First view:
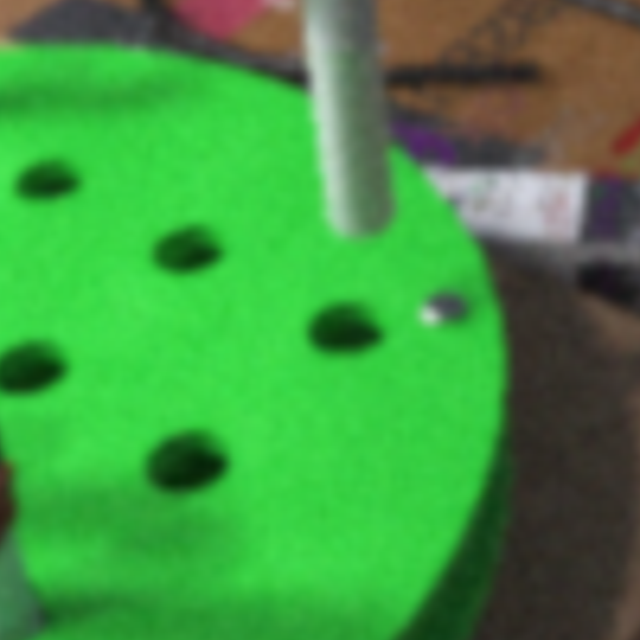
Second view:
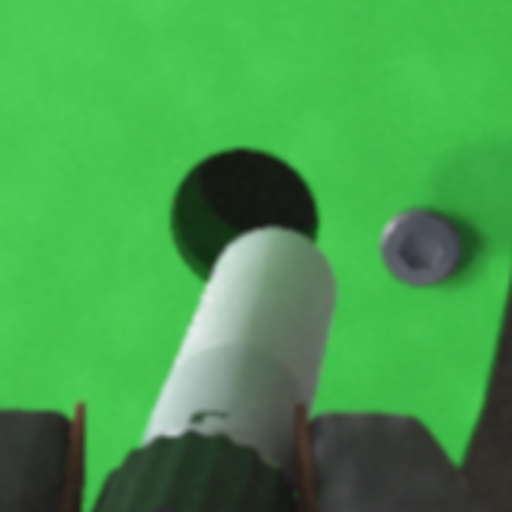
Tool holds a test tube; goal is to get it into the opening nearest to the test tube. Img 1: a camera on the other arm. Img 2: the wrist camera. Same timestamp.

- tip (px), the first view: x=364, y=220
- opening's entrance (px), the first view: x=347, y=327
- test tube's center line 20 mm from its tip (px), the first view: x=350, y=99
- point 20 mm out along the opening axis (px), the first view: x=332, y=216
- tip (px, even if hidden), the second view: x=275, y=286
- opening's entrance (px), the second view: x=244, y=221
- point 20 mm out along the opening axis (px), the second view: x=215, y=287
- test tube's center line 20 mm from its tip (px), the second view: x=250, y=367
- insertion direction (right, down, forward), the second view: [0.14, -0.14, 0.98]
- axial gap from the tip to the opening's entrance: 18.5 mm
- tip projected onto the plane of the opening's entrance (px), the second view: x=296, y=226
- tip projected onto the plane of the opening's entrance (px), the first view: x=376, y=322
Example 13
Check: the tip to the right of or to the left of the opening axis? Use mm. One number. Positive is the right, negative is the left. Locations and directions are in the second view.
4.2
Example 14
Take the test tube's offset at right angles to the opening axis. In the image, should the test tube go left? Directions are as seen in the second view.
Yes
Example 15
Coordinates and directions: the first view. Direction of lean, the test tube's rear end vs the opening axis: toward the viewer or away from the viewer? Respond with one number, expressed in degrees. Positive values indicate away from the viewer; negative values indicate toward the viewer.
0
